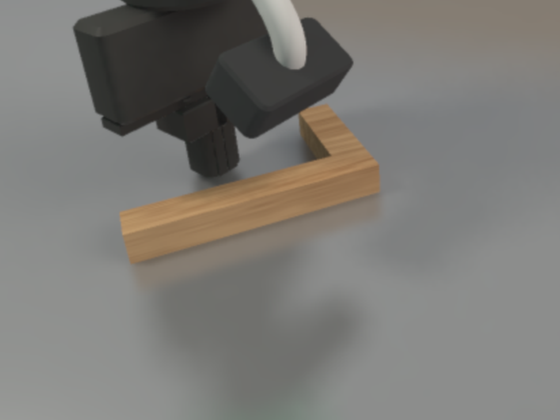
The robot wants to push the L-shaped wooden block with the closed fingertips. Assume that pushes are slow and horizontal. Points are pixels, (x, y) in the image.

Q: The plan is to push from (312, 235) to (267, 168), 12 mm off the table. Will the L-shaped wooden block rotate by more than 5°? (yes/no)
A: yes
